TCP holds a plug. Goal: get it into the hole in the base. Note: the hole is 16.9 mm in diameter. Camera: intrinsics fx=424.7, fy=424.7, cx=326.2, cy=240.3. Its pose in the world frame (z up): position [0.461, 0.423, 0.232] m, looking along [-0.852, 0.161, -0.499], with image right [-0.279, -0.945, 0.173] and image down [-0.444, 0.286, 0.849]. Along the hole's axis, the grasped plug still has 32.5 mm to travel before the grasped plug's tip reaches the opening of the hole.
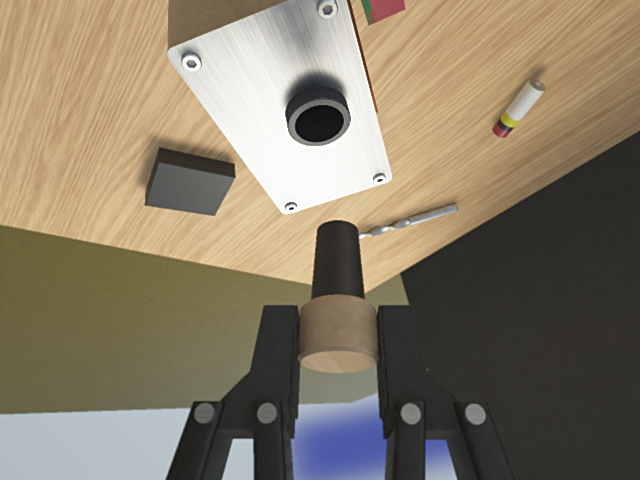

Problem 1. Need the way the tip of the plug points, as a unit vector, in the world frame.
[-0.08, -0.16, -0.98]
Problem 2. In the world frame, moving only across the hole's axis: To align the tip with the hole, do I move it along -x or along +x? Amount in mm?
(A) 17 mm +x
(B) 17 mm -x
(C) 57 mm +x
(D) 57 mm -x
A
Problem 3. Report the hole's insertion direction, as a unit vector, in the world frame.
[0.00, 0.00, -1.00]
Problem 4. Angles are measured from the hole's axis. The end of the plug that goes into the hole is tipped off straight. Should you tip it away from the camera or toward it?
toward
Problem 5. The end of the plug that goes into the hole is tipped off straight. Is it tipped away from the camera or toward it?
away
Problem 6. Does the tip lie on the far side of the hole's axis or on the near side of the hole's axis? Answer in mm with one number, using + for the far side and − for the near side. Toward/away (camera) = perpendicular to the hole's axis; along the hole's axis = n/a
17
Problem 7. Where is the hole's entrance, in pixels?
(319,124)
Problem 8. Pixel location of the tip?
(337,231)
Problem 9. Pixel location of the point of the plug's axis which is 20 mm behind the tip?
(337,285)
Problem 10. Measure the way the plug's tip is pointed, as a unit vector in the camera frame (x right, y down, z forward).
[0.01, -0.84, 0.54]
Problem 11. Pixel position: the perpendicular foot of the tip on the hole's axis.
(337,202)
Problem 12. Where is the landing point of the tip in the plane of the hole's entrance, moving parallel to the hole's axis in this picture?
(321,158)
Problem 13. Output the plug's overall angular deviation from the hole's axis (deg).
11 deg
